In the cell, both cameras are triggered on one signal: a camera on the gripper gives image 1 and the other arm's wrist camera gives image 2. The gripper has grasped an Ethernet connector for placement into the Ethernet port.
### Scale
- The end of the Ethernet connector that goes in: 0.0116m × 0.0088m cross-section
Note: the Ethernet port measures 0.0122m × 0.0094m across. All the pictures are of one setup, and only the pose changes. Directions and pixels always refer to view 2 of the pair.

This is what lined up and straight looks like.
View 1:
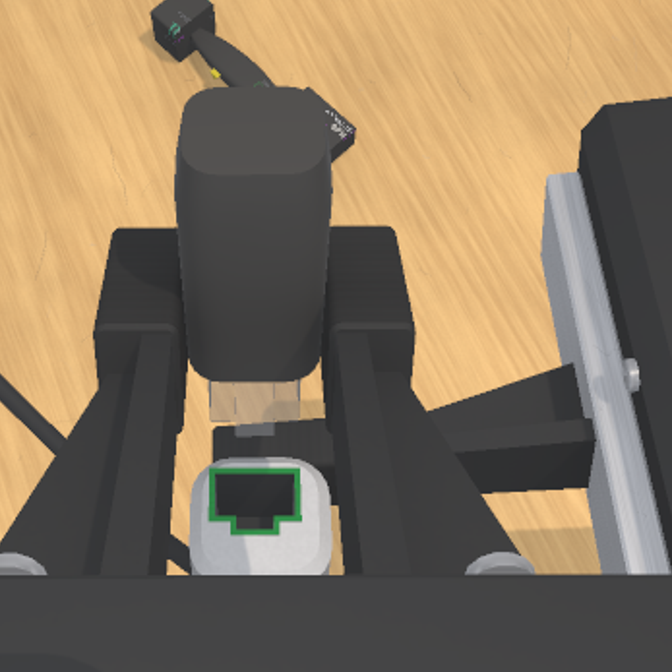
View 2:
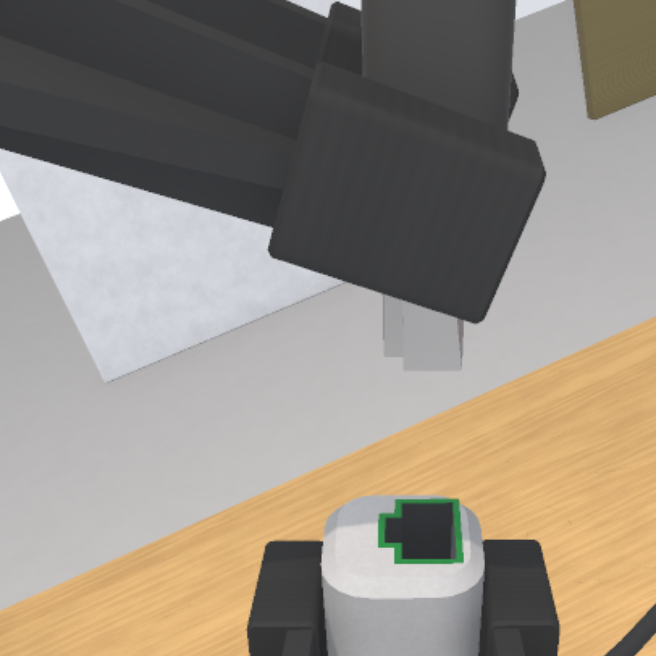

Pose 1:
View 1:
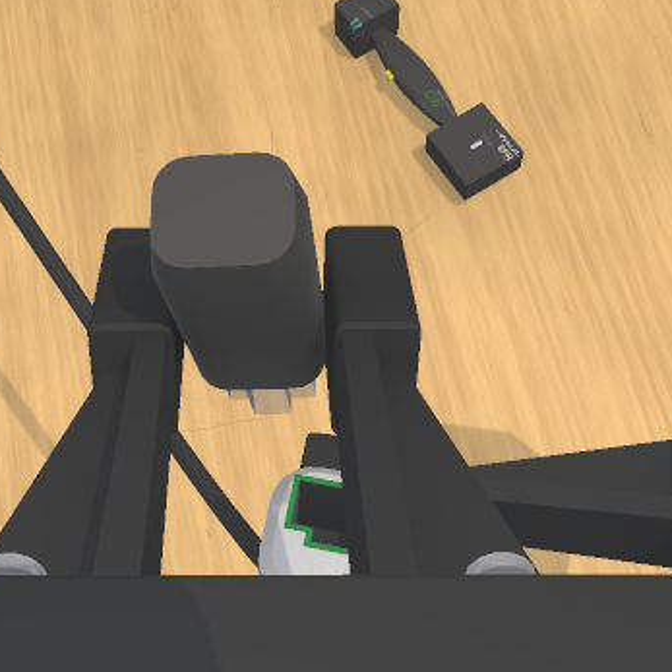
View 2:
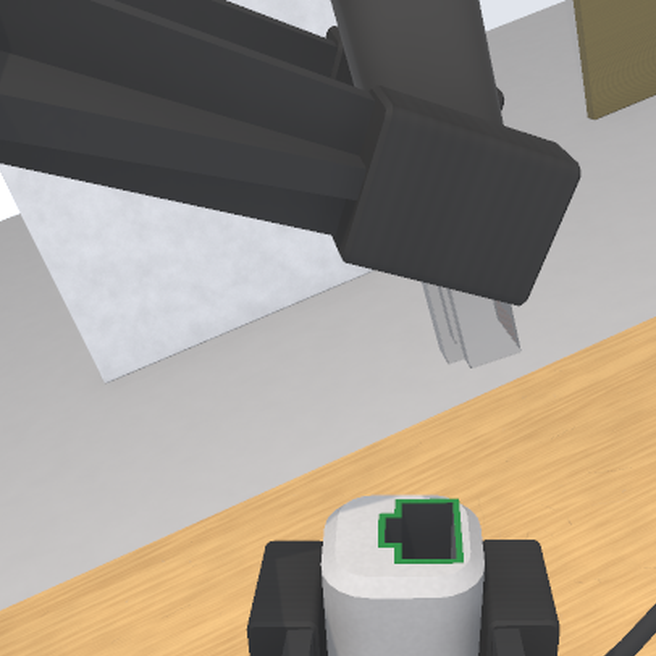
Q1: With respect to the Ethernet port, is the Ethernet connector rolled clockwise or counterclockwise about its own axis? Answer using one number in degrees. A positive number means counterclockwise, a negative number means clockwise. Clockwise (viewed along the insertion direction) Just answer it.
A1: 11

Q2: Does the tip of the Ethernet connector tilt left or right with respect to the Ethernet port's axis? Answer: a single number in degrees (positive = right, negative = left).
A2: 15

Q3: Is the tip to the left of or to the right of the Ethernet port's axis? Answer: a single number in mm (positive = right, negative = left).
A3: 6.5

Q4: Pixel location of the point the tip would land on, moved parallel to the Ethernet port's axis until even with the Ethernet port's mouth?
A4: (476, 481)

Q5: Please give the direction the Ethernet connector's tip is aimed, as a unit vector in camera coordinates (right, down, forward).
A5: [0.27, 0.76, 0.59]
